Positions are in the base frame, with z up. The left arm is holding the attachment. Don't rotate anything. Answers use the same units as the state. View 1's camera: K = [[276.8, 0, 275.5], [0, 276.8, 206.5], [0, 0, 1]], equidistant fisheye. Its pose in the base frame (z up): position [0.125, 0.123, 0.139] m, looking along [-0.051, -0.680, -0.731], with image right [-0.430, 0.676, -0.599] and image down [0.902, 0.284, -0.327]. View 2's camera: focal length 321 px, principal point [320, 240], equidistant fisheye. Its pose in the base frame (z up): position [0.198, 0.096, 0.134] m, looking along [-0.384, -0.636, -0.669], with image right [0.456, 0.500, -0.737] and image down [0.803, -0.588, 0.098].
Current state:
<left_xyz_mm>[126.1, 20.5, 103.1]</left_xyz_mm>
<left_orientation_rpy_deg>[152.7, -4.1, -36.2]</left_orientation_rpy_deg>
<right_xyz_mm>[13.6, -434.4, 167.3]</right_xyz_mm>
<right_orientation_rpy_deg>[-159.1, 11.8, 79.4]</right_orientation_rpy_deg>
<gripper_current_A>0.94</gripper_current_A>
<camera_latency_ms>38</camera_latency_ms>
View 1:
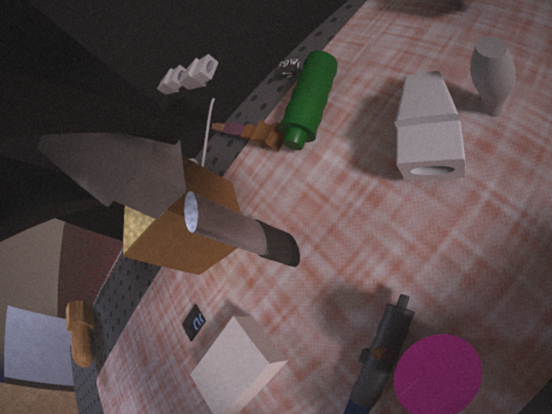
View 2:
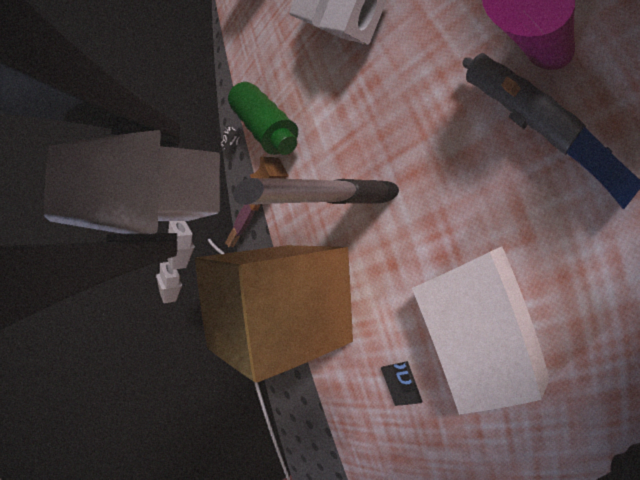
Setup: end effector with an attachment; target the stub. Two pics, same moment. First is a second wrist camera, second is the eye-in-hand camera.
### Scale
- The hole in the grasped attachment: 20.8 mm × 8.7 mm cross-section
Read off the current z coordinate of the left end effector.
103.1
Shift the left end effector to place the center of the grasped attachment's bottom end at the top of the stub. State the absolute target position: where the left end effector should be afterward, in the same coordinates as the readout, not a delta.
[133.9, 27.6, 91.1]
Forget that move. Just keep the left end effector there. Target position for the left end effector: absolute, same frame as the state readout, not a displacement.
[126.1, 20.5, 103.1]
